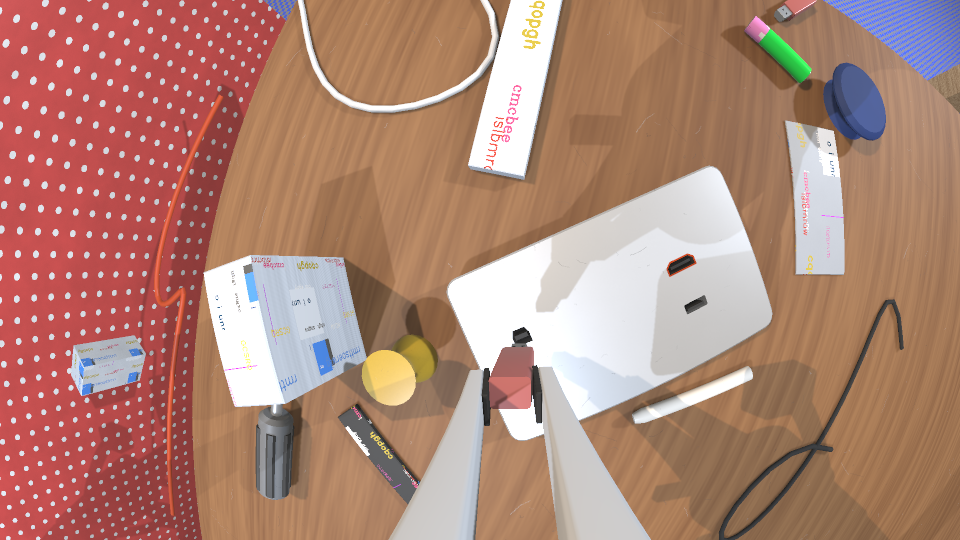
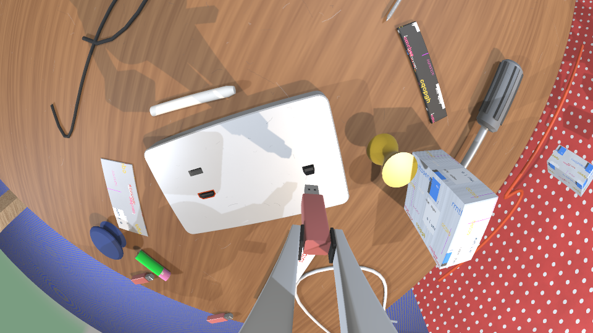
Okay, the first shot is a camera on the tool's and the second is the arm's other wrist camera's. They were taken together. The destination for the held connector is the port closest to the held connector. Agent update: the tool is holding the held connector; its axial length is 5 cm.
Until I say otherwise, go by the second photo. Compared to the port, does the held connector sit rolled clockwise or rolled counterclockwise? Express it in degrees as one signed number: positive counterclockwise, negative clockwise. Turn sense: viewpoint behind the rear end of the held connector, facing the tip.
-21
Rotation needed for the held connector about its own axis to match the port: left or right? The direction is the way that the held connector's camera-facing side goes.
left
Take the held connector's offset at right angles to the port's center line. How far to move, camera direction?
1.0 mm away from the camera.
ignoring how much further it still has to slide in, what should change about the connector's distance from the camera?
make it farther
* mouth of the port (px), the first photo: [521, 336]
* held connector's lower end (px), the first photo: [519, 352]
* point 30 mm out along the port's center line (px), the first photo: [517, 350]
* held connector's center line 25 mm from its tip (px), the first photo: [515, 368]
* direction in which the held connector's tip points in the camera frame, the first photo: [0.14, 0.00, 0.99]
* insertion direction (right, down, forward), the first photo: [0.14, 0.00, 0.99]
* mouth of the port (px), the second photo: [308, 170]
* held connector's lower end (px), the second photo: [310, 189]
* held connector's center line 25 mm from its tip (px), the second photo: [313, 214]
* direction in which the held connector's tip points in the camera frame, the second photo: [-0.02, -0.43, 0.90]
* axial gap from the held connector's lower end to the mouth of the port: 28.7 mm
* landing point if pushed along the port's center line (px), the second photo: [308, 168]
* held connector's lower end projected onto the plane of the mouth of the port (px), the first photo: [522, 338]
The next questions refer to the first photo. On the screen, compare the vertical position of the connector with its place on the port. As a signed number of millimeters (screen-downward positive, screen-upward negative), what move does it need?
-0.9 mm
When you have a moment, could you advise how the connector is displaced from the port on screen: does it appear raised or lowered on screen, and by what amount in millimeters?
Lowered, 0.9 mm
